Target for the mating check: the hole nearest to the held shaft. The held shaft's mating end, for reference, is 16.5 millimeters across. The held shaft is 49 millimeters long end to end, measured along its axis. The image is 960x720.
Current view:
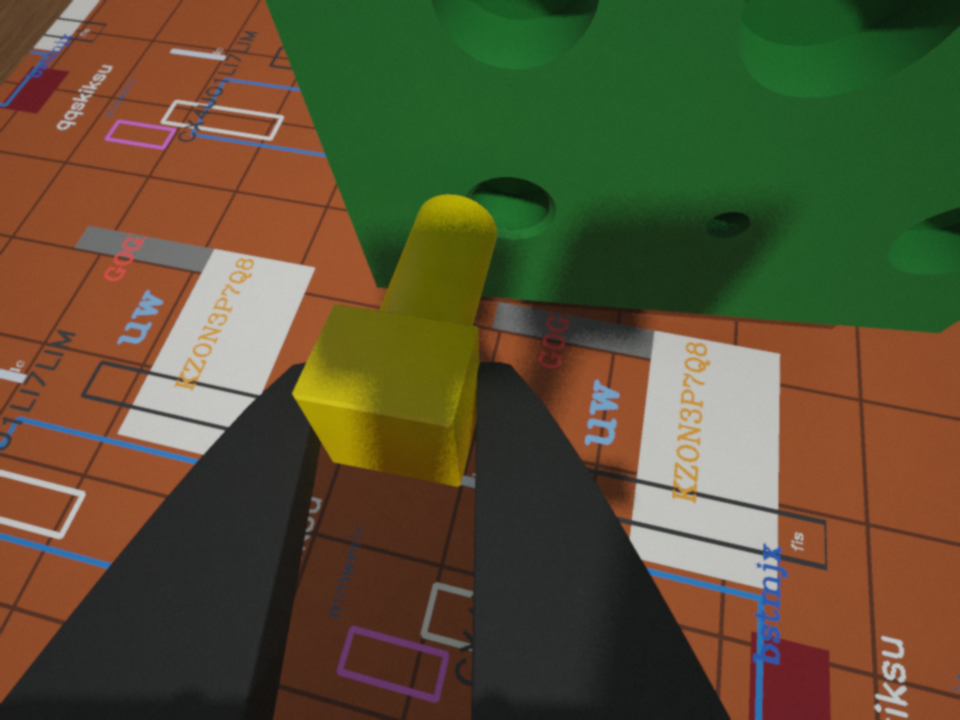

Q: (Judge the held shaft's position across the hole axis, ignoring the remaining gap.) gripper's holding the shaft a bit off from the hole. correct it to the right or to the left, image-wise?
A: to the right
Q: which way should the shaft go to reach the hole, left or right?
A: right
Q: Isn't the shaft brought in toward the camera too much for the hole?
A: Yes
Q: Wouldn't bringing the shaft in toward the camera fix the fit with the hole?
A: No
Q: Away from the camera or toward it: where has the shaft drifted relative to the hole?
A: Toward it
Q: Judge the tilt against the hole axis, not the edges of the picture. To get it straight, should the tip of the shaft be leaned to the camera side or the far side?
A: Lean it 9° to the camera side.
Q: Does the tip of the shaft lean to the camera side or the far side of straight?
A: It leans to the far side, by 9°.
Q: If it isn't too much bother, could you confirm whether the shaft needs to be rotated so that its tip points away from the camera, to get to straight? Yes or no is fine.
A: No
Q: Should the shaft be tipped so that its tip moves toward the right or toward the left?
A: Its tip should move toward the left.
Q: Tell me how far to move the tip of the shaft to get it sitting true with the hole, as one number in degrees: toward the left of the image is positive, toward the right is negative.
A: 6°
